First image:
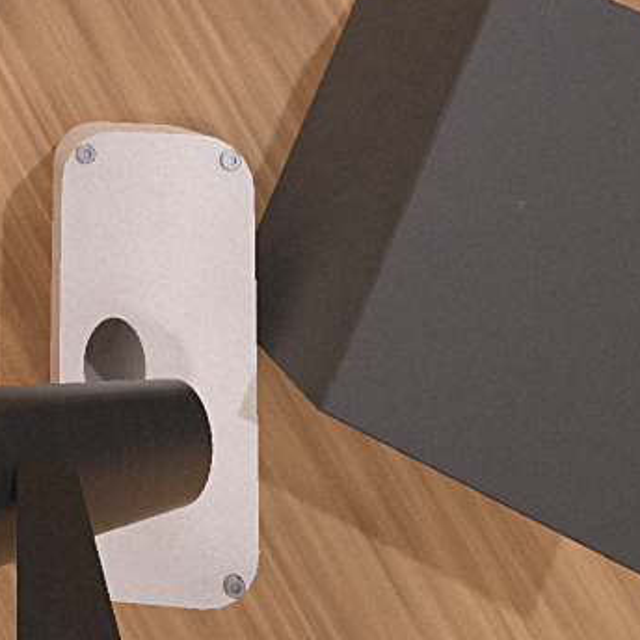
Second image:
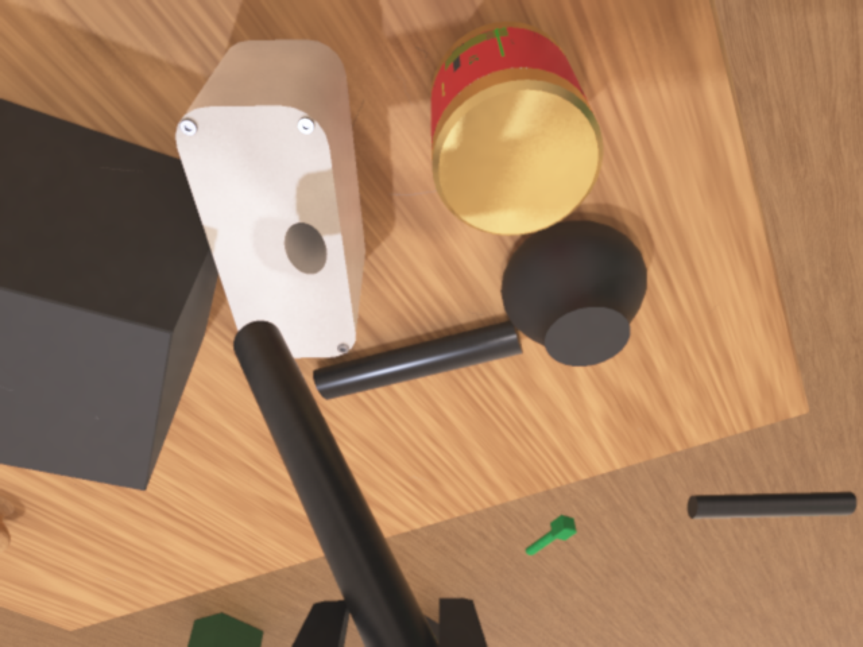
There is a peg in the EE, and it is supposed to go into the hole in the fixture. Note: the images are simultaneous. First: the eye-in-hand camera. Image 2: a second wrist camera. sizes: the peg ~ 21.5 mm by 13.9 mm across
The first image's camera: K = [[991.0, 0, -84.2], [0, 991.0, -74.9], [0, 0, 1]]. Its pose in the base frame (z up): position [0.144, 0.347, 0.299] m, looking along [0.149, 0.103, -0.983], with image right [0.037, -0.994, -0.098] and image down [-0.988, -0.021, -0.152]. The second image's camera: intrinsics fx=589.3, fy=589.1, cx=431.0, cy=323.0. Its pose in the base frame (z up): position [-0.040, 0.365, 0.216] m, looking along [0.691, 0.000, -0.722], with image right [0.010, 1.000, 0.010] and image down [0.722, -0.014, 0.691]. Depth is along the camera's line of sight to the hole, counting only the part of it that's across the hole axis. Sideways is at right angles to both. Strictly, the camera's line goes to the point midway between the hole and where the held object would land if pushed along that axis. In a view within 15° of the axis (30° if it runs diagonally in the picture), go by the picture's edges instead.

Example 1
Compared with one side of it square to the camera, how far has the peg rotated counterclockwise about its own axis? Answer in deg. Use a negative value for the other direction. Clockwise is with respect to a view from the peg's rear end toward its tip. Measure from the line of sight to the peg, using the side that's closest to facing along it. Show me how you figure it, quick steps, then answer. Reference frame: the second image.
Across its tip, its midline runs from (235, 353) to (281, 334)
Square to the camera, that would run from (235, 354) to (281, 333)
So it's rolled about 2° clockwise
Answer: -2
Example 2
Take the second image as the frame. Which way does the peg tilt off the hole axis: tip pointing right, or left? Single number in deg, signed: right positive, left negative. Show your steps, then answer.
Tip at (258, 343)
50 mm back along its center line: (331, 497)
If it were straight, that would be at (212, 505)
The difference has a component of 114.5 px right
At about 4.4 px/mm, that's 114.5 / 4.4 = 26.0 mm
Its rear end leans asin(26.0 / 50) = 31° that way, so its tip points left
Answer: -31
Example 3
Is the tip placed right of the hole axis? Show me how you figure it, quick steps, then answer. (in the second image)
Tip at (258, 343), hole at (305, 249)
Gap along the axis ≈ 44.9 mm
Pushed straight in, it lands at (285, 248)
Its miss has a component of 20.0 px left
Scale that way ≈ 3.06 px/mm
Offset = 20.0 / 3.06 = 6.5 mm
Answer: No
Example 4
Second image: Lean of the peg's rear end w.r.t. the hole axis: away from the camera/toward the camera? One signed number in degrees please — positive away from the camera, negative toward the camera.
1
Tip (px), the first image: (175, 441)
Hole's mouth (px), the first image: (114, 366)
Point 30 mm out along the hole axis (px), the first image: (129, 409)
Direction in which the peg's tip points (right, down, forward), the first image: [0.56, 0.33, 0.76]
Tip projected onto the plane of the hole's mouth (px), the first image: (144, 371)
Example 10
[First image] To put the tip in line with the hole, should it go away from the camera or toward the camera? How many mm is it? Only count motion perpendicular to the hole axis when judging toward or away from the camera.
Toward, 3.2 mm
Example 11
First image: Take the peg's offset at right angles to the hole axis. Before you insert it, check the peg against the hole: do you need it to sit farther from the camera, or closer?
Closer
